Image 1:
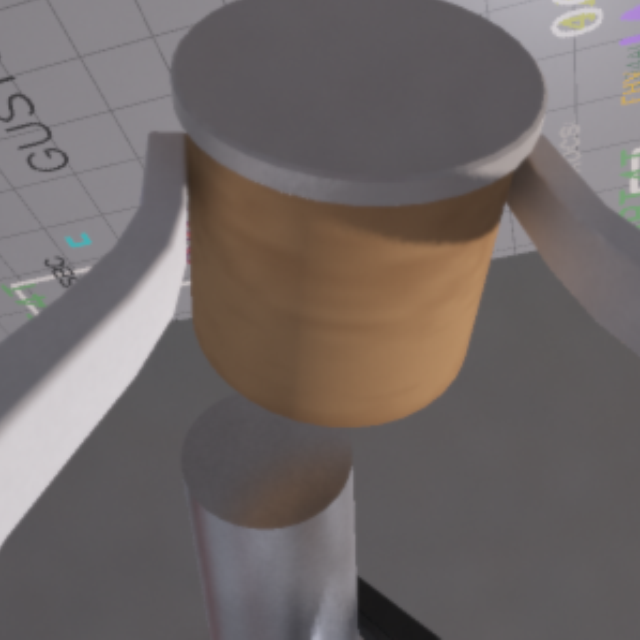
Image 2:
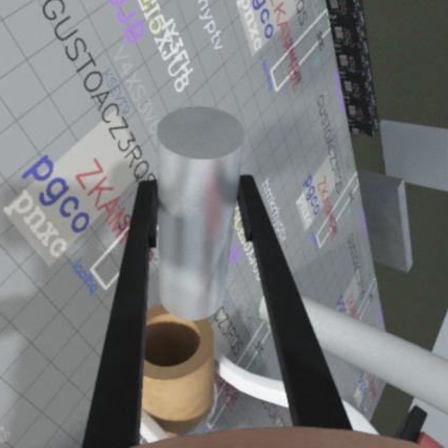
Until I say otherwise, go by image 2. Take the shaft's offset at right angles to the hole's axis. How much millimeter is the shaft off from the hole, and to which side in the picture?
10.0 mm to the right
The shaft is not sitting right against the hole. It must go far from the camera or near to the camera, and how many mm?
Near to the camera, by 1.7 mm.
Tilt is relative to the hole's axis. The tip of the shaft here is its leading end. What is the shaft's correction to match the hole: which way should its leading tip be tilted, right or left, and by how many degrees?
Right, 2 degrees
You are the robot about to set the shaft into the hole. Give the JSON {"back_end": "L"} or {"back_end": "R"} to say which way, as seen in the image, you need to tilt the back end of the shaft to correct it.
{"back_end": "L"}
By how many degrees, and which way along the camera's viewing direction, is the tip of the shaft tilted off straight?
9° away from the camera
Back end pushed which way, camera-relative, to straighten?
Away from the camera.
